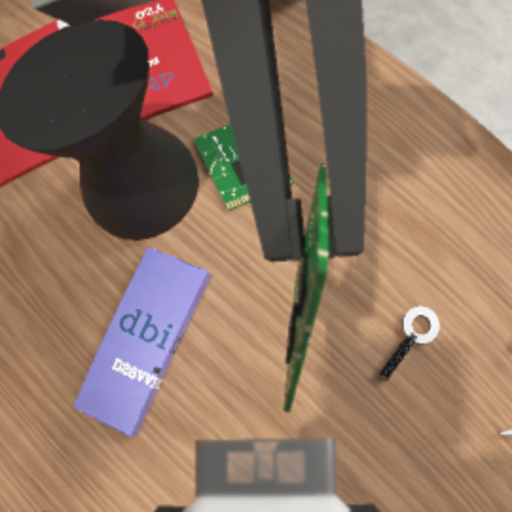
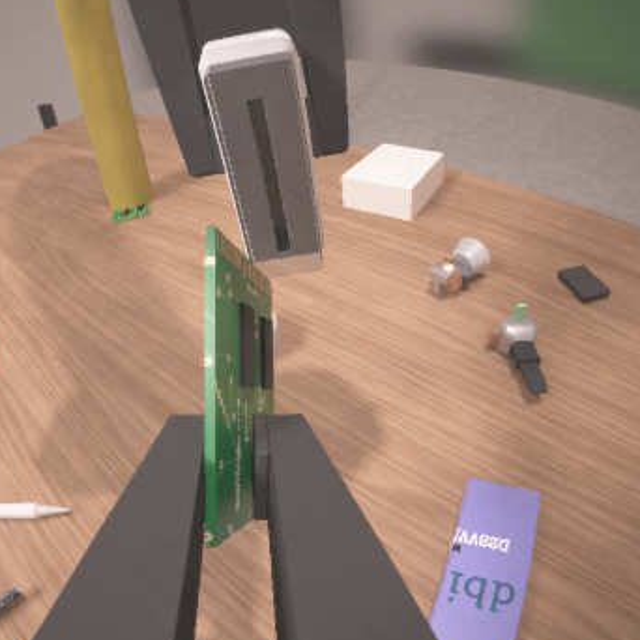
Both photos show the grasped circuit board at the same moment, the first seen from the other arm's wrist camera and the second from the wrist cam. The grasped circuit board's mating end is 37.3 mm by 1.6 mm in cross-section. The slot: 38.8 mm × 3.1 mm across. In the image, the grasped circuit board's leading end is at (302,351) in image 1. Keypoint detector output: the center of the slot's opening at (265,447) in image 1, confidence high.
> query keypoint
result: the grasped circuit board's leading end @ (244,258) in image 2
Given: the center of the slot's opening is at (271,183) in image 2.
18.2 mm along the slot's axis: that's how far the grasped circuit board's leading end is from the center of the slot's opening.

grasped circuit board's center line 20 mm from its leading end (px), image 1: (306,289)
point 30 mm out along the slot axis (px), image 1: (264,284)
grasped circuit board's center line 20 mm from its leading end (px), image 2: (246,363)
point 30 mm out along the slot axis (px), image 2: (282,274)
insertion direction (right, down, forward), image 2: [0.02, -0.70, 0.71]
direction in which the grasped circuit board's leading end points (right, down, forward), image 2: [0.00, -0.98, 0.20]
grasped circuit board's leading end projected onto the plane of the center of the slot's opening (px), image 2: (243,207)
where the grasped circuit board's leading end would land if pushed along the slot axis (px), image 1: (304,448)
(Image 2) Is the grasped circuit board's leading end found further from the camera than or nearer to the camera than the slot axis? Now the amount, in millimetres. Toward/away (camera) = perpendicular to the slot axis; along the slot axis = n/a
5.7 mm further
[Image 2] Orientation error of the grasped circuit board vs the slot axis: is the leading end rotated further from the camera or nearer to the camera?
nearer
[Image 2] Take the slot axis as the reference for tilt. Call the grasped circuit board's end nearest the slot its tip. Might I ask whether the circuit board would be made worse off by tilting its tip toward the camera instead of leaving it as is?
Yes
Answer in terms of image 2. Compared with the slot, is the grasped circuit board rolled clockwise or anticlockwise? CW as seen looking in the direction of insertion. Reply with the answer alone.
anticlockwise
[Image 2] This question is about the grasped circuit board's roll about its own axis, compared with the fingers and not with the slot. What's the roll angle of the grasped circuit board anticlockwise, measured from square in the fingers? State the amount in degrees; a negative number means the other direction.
18
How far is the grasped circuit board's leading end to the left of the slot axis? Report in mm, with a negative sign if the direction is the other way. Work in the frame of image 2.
6.5
